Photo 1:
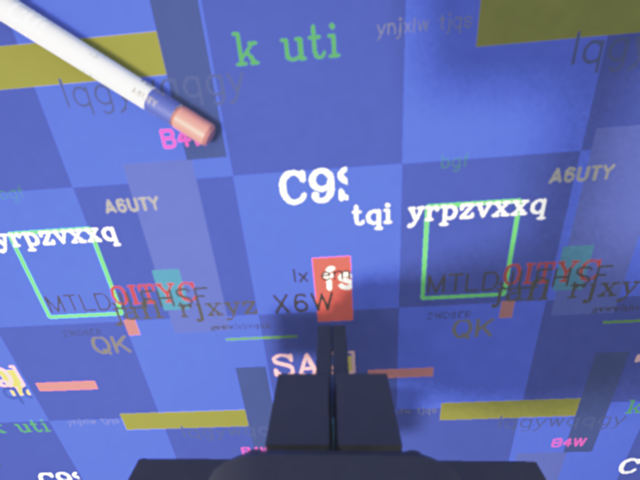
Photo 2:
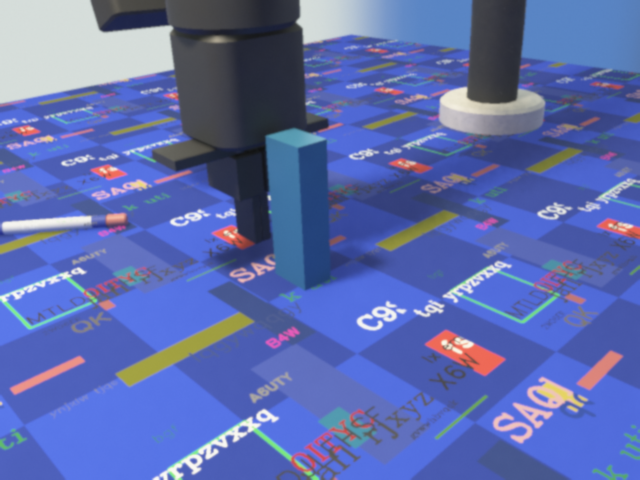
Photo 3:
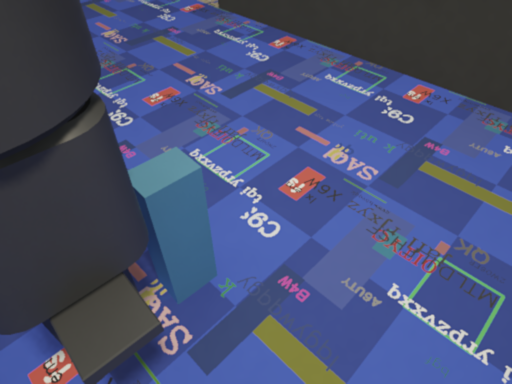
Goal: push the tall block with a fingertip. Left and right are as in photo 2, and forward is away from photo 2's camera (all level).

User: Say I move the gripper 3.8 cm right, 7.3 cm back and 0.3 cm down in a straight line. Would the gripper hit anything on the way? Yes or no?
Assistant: Yes
